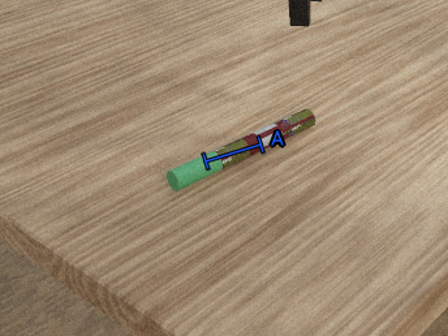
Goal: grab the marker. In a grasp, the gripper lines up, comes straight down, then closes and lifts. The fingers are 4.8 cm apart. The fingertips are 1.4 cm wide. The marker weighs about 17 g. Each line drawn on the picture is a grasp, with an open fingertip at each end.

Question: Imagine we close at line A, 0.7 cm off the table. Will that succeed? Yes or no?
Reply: No
